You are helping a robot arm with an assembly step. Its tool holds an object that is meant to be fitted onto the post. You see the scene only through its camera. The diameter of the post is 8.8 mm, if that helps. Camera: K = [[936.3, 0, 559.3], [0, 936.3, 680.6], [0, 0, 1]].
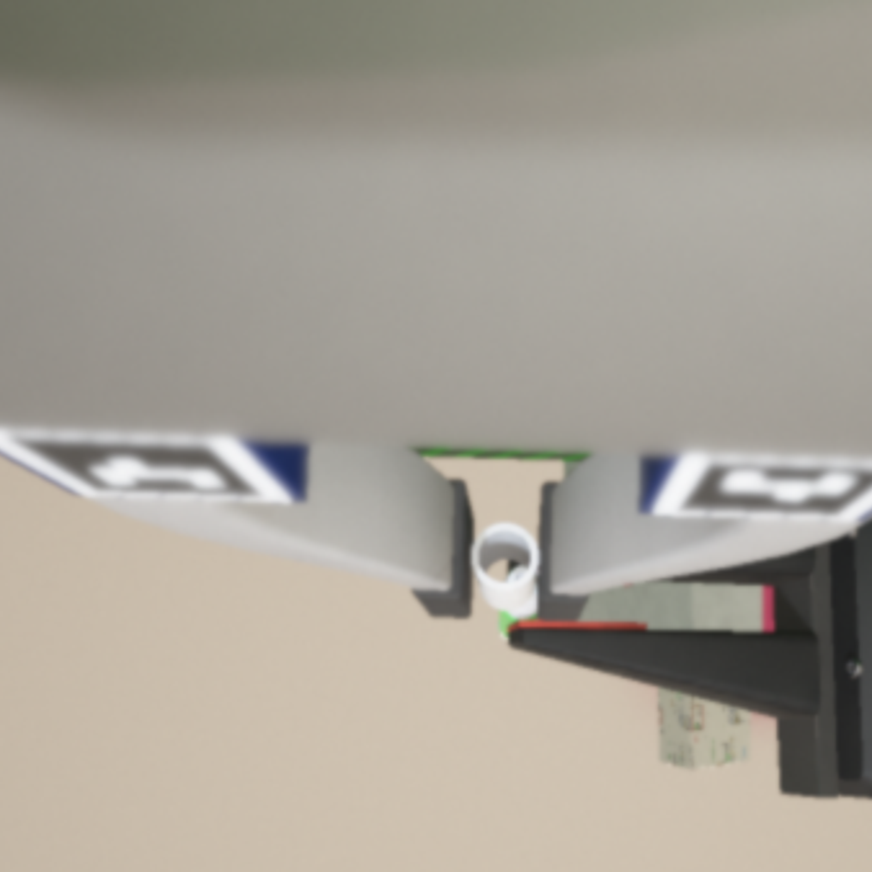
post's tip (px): (524, 582)
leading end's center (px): (507, 582)
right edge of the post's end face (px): (541, 582)
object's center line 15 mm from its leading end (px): (506, 568)
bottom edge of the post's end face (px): (524, 598)
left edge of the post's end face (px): (508, 581)
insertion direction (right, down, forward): [-0.07, 0.06, 1.00]
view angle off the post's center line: 10 degrees
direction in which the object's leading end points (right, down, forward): [-0.04, 0.06, 1.00]
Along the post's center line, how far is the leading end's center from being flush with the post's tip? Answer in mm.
Can't tell exactly when looking along the axis: roughly 5 to 26 mm. A side view would settle it.
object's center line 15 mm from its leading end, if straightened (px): (508, 568)
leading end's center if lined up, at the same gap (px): (526, 573)
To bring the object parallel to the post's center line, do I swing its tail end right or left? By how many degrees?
right, 2 degrees
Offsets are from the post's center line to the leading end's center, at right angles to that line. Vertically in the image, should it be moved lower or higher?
Higher
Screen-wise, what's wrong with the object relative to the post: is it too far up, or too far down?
It's too far down on the screen.
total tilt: 2 degrees
